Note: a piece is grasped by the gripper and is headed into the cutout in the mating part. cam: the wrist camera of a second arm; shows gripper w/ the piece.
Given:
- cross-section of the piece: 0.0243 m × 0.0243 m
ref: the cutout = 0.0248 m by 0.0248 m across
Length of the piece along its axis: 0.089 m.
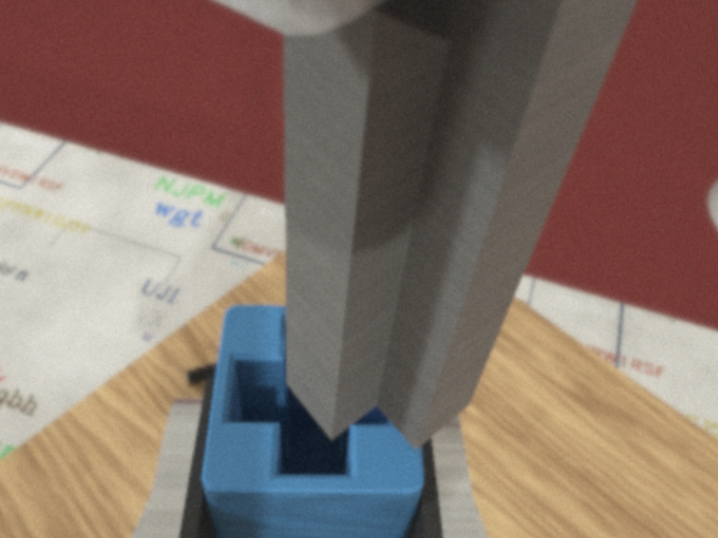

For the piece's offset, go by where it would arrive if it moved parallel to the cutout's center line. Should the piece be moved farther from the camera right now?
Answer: Yes

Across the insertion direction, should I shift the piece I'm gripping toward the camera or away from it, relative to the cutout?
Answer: I should shift it away from the camera.

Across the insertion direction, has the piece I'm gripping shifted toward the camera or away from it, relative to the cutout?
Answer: It has shifted toward the camera.

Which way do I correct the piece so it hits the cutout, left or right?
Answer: left

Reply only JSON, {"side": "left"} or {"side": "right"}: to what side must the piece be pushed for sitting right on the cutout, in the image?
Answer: {"side": "left"}

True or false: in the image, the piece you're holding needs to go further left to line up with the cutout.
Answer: True

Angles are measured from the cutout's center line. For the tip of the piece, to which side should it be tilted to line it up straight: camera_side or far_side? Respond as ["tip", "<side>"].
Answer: ["tip", "camera_side"]

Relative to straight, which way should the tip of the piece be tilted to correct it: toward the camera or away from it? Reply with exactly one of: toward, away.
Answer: toward
